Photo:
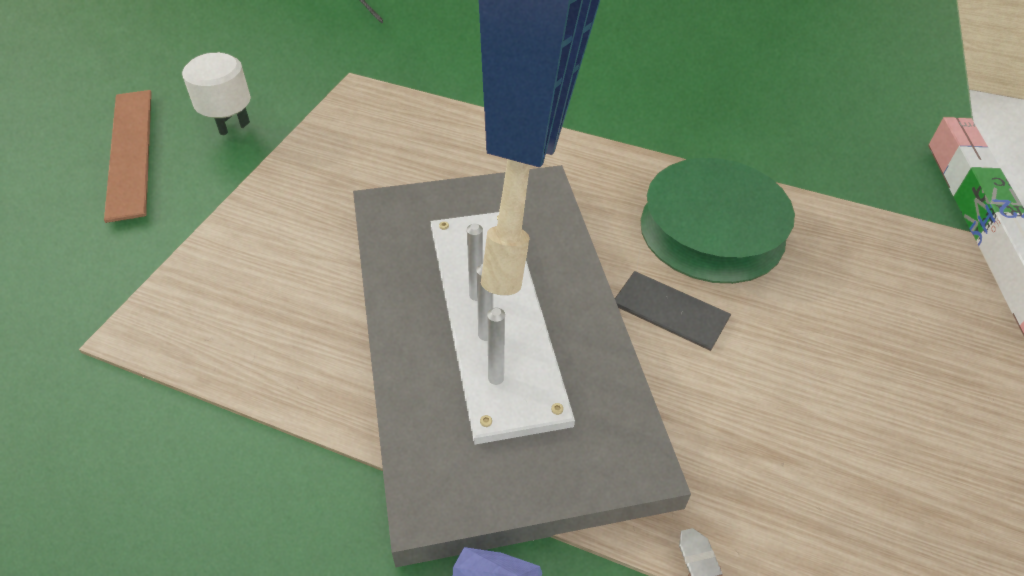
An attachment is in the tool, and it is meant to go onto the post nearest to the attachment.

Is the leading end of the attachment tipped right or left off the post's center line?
Left

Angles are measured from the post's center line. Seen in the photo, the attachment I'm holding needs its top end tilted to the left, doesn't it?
Yes

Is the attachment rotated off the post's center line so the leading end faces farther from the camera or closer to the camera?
Closer

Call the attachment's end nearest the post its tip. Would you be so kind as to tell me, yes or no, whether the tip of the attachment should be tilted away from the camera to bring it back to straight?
Yes

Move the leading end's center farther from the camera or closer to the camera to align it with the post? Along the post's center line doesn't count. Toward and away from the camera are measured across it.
Farther

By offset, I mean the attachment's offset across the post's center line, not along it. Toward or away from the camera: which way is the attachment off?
Toward the camera

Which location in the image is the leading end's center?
(501, 284)

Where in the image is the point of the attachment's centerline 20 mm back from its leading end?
(508, 231)

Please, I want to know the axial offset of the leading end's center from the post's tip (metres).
0.0152

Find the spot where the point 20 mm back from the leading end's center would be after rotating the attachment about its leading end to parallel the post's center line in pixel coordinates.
(501, 242)

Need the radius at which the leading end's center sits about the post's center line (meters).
0.0018

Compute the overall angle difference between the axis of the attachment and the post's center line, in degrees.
18
